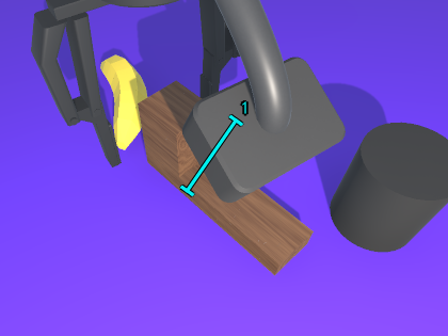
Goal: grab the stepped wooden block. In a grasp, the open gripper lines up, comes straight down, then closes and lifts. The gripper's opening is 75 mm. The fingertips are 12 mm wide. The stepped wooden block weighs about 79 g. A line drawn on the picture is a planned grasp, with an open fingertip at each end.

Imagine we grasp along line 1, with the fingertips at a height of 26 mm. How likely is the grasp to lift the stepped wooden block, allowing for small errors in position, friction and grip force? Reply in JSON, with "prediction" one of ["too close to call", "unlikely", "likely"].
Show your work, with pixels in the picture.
Open fingertips: (187, 190) and (235, 120)
Way in: clear.
The fingers overlap it by 34 mm from their tips.
They meet a corner or a slope.
That's too steep for friction to hold.
Answer: {"prediction": "unlikely"}
